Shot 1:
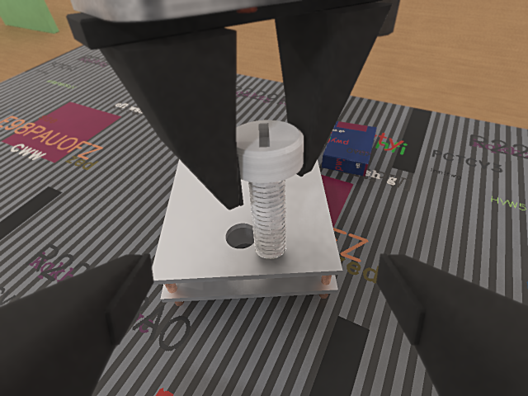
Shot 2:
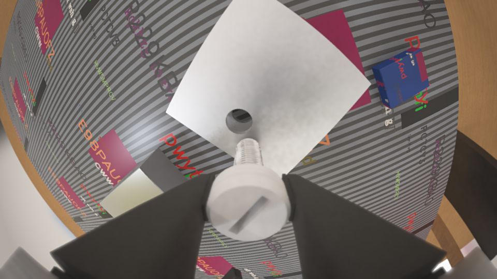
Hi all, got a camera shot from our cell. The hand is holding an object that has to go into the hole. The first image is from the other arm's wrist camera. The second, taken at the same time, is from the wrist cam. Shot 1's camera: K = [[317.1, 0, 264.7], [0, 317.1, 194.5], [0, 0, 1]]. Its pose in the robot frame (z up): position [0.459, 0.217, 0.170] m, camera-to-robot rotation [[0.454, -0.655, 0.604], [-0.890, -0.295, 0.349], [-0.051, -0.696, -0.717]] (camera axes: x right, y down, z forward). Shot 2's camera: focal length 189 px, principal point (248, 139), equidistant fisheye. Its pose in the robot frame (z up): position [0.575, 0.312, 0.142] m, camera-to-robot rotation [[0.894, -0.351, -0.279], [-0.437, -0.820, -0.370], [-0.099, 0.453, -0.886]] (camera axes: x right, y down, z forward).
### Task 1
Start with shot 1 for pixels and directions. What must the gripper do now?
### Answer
Swing the object's back end 9.3° toward the camera, pivoting on its leading end. Move the object 14.1 mm left and 12.2 mm away from the camera. Then push it straight in.
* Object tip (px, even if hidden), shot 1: (270, 247)
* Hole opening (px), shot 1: (241, 235)
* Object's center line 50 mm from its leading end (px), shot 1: (265, 161)
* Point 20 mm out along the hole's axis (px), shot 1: (237, 210)
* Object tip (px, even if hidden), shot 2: (248, 149)
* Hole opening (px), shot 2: (239, 121)
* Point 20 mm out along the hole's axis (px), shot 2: (233, 135)
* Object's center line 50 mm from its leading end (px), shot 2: (248, 197)
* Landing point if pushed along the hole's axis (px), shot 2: (248, 147)
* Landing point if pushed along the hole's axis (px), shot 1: (270, 251)

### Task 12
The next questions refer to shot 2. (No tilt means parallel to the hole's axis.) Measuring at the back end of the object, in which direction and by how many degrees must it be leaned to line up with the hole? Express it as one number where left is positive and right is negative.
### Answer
+3.6°
